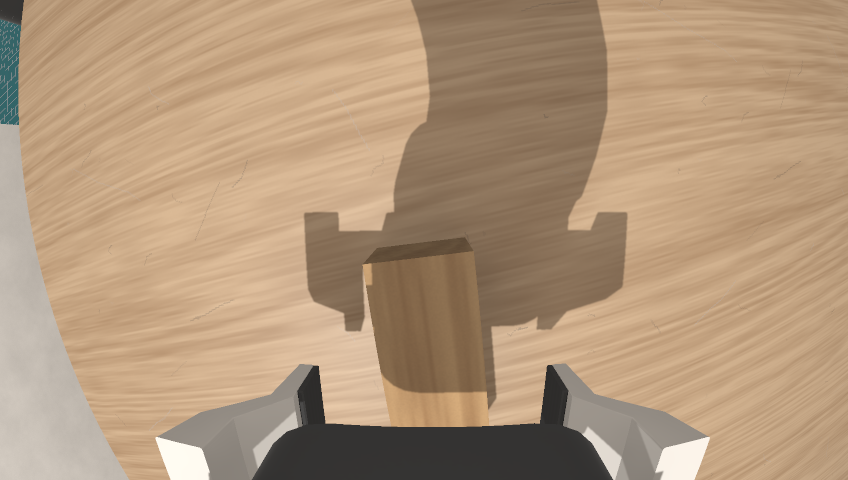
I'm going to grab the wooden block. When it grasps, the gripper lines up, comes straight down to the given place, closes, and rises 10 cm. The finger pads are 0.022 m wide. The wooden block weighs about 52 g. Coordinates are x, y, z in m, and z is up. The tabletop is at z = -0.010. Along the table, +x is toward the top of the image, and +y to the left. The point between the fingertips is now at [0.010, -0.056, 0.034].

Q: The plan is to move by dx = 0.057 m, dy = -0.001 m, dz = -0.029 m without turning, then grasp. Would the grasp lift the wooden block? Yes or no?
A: No

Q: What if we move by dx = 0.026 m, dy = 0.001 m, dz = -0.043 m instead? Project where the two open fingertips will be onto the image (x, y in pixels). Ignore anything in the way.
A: [343, 281] and [516, 281]

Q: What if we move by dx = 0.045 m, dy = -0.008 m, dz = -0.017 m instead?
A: [350, 243] and [562, 242]

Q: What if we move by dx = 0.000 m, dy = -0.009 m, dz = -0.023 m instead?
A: [363, 366] and [550, 363]

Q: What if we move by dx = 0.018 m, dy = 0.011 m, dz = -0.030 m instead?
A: [311, 309] and [497, 311]

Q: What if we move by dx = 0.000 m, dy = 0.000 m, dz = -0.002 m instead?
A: [323, 394] and [541, 394]

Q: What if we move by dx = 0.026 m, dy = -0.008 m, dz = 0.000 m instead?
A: [343, 319] and [578, 316]
